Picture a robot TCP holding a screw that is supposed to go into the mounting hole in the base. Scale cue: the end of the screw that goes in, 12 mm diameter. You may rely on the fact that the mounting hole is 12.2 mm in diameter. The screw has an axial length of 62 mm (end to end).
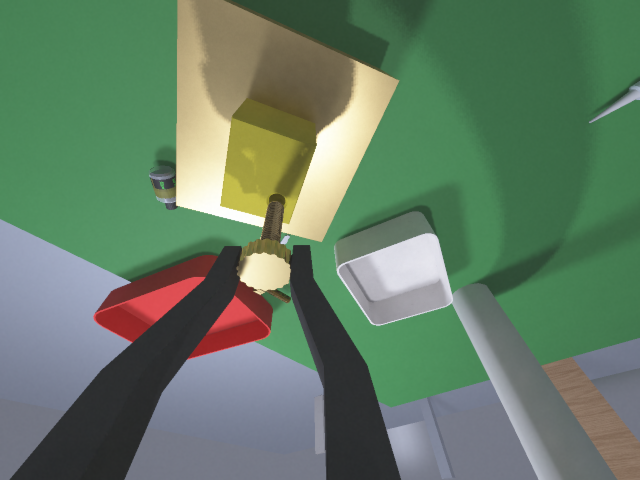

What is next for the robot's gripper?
It's lined up and straight, so slide it straight in.
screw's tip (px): [275, 207]
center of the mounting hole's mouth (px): [276, 201]
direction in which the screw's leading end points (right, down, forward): [-0.04, -0.64, 0.76]
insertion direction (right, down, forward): [-0.04, -0.65, 0.76]
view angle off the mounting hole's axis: 32.4°
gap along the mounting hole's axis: 7.8 mm
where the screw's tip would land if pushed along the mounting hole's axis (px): [276, 201]
